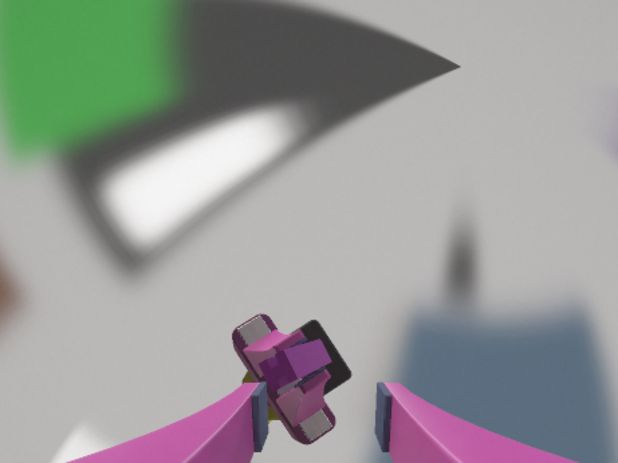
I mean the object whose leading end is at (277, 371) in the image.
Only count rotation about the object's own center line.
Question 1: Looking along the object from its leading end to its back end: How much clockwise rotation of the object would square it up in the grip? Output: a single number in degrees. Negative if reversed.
-6
